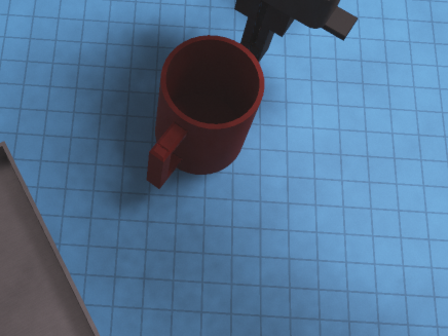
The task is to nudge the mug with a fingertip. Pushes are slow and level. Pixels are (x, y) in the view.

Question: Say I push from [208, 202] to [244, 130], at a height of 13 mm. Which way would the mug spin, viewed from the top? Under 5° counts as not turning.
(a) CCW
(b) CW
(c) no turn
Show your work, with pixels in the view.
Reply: In the view, it goes mostly up.
The center of mass is at [199, 118]. Projected to the push's height, it's at [196, 132].
The push's line passes right of the center of mass.
Pushing up, right of the center of mass, turns it counterclockwise.
Answer: a
